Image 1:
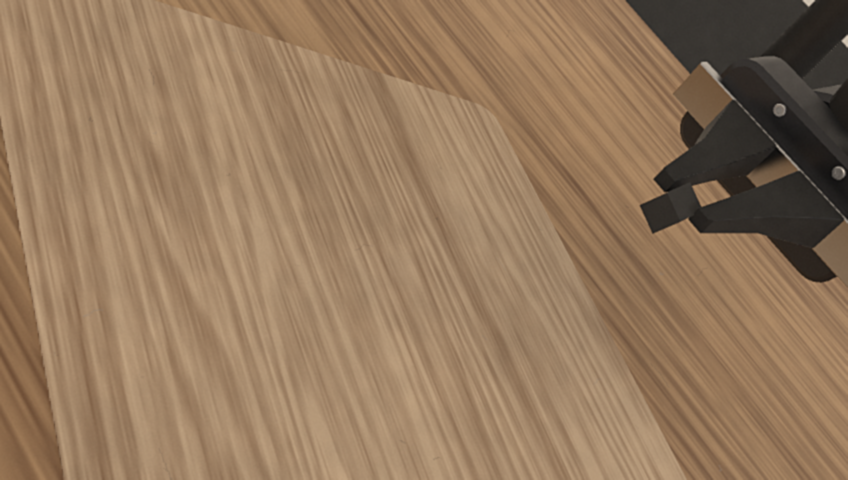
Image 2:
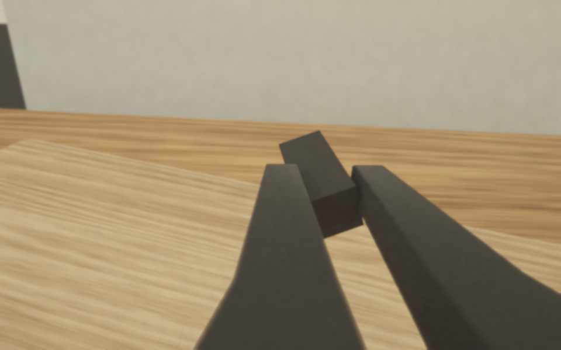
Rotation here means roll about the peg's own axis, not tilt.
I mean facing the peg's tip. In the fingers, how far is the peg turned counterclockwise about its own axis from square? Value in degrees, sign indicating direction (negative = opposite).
-19.3
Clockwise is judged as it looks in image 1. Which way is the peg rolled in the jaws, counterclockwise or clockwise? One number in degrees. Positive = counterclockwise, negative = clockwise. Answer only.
-19.3
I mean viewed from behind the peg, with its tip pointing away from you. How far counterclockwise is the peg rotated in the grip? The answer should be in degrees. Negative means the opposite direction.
+19.3
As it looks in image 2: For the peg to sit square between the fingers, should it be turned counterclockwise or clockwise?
clockwise
